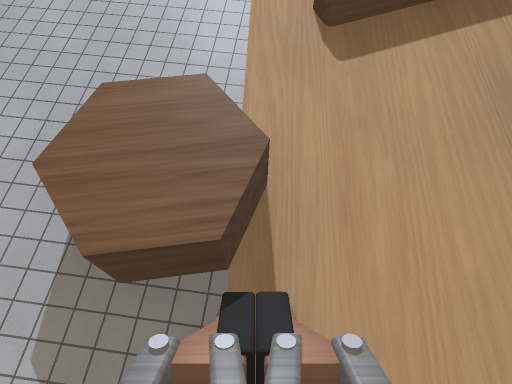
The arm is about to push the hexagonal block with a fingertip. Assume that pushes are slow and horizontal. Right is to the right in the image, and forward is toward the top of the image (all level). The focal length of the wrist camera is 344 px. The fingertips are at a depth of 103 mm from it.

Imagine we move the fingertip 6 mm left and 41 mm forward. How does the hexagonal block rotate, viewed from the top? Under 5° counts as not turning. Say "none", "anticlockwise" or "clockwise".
anticlockwise
